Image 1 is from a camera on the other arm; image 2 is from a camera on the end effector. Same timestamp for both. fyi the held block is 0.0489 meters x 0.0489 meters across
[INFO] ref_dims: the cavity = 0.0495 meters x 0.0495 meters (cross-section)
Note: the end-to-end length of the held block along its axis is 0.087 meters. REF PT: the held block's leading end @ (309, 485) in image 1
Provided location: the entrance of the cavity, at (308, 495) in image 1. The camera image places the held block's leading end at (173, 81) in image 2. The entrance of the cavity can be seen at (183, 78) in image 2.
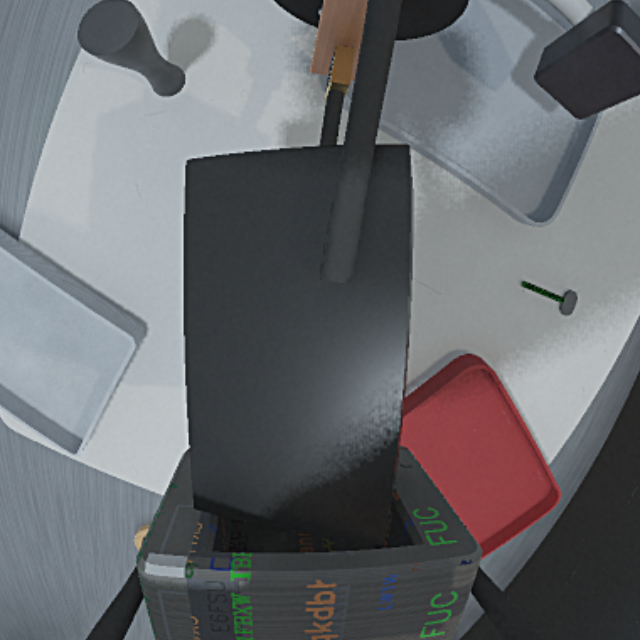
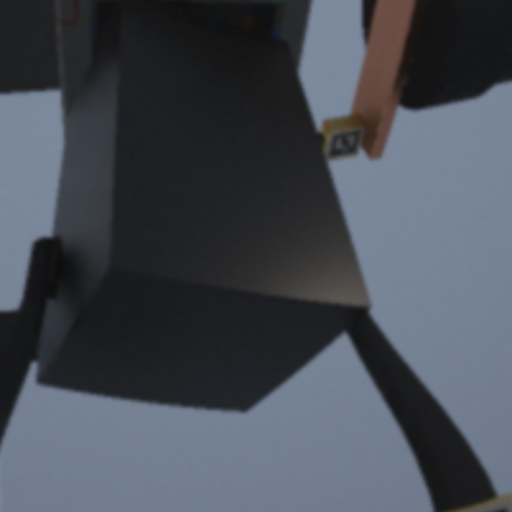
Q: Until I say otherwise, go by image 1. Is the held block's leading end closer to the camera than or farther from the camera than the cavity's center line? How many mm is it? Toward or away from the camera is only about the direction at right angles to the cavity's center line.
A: 2.9 mm farther
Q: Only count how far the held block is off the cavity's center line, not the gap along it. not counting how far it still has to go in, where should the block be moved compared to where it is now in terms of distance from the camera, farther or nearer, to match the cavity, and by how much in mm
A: nearer, 2.9 mm
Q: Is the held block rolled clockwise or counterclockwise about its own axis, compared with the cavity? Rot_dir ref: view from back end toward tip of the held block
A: clockwise
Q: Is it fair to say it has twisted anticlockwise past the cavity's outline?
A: No
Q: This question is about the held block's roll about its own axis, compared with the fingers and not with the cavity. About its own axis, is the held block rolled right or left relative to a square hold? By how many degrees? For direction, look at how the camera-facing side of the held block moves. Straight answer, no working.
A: 20° left
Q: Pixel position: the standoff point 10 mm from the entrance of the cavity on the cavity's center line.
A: (309, 465)
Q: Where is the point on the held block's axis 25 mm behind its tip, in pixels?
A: (312, 405)
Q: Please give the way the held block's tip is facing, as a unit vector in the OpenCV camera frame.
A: [-0.02, 0.99, 0.16]
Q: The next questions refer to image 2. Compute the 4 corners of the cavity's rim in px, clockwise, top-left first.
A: (96, 3), (278, 7), (256, 140), (100, 139)
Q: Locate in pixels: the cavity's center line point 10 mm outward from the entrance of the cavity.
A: (185, 100)
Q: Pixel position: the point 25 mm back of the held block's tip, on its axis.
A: (177, 140)
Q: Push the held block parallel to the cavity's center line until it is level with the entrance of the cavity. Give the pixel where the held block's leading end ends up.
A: (173, 77)
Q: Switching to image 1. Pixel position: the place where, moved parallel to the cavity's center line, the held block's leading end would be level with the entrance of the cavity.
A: (309, 490)
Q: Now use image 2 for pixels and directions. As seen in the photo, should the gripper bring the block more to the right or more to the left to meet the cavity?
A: It should bring it more to the right.
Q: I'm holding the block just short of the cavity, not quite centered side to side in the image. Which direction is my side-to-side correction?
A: Rightward.
